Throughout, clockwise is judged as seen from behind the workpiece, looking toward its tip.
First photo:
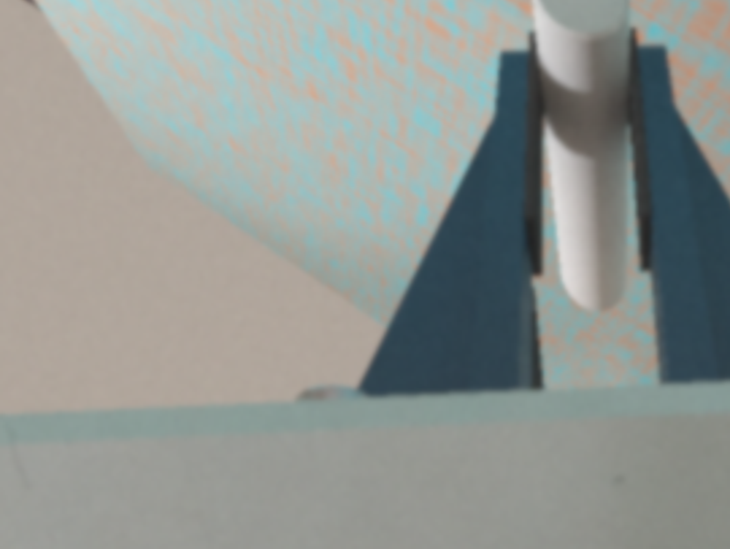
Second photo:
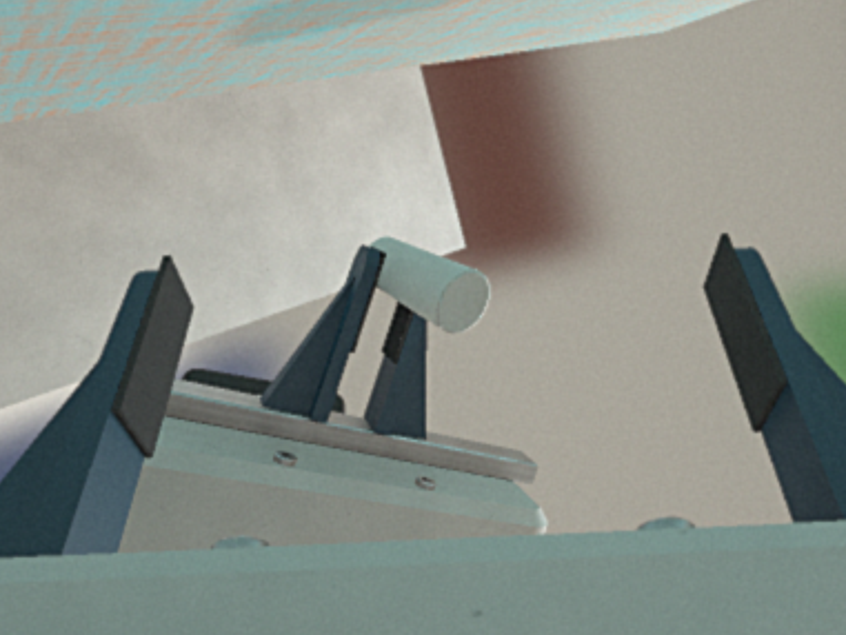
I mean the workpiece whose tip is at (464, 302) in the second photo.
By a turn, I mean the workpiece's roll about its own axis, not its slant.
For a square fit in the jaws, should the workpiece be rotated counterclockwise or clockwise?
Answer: Clockwise

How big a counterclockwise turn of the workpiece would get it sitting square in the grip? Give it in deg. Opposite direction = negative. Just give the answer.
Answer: -14.5
